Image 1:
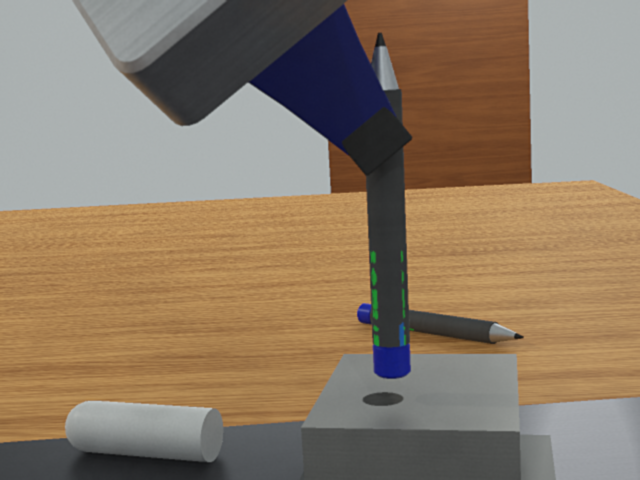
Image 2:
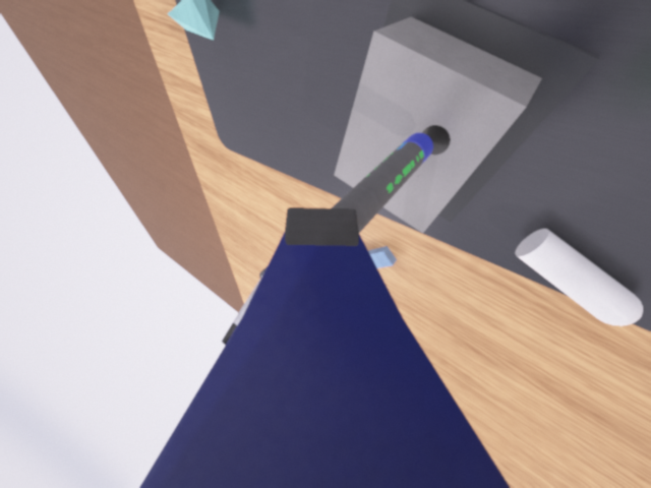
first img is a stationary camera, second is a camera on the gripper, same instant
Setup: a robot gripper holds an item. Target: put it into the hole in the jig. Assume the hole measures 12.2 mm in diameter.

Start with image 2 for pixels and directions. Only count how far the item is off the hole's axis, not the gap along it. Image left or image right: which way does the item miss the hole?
Image left

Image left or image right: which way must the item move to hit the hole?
Image right
